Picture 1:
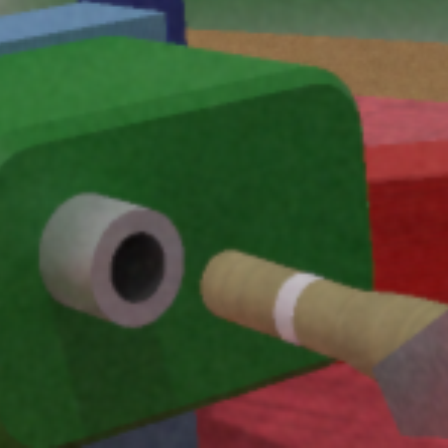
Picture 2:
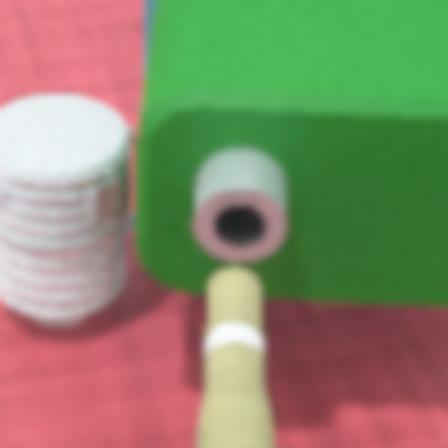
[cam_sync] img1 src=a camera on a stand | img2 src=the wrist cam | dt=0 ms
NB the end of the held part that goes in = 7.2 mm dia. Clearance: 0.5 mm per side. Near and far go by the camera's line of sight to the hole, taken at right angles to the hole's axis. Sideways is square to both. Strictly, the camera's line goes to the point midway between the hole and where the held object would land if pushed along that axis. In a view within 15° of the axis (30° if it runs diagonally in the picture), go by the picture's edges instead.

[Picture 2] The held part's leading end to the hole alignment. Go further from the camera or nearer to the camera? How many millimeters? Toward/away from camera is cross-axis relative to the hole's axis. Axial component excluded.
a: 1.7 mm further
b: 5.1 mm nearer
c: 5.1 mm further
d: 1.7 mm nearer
a

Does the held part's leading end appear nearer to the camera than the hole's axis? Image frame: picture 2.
yes

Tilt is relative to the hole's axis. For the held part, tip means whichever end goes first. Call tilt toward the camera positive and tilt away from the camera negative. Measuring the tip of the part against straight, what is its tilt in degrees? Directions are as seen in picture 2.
+2°

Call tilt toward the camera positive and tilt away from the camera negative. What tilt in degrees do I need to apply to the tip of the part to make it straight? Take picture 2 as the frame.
-2°
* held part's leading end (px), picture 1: (225, 282)
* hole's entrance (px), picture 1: (138, 267)
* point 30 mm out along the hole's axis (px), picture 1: (319, 325)
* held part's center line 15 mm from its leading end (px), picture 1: (324, 316)
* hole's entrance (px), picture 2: (240, 225)
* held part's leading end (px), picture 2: (234, 287)
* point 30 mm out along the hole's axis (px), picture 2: (237, 365)
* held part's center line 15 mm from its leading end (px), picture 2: (235, 365)
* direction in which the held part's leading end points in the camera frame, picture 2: [0.03, -0.59, 0.81]
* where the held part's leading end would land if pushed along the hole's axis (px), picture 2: (236, 216)
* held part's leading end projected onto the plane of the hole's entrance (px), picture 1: (132, 254)

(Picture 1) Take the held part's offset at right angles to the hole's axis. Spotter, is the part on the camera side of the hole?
Yes

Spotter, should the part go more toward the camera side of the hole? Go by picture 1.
No
